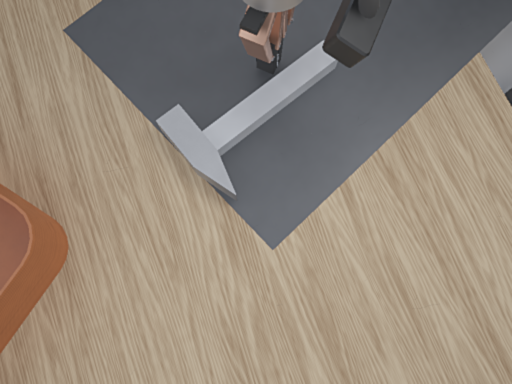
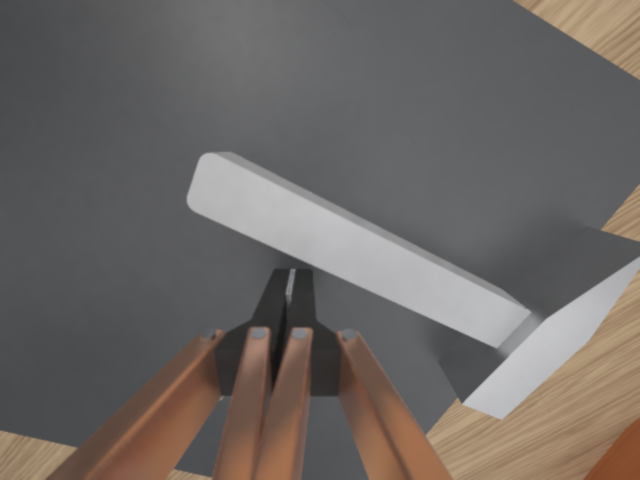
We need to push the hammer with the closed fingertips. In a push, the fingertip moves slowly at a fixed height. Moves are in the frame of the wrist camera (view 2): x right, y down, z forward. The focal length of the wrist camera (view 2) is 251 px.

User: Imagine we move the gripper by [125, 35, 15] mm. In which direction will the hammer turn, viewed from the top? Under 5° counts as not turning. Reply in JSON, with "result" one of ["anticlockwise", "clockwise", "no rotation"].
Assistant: {"result": "anticlockwise"}

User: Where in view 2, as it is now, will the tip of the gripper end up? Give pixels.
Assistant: [519, 343]

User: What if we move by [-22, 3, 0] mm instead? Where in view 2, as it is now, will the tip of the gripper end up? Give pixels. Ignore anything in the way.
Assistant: [248, 291]

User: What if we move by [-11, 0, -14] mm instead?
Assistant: [263, 291]
